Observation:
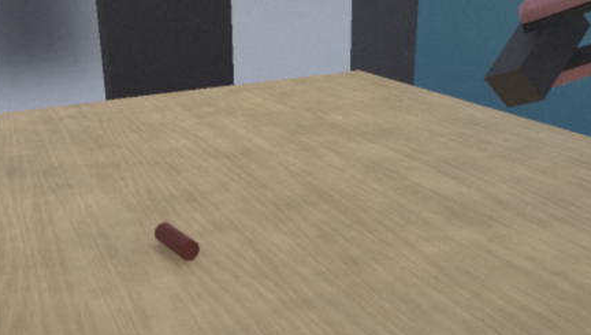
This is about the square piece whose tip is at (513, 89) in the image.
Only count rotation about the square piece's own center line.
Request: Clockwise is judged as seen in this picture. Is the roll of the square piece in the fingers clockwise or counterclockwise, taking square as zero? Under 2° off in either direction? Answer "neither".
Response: counterclockwise

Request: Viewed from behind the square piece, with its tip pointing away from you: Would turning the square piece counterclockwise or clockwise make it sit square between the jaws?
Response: counterclockwise
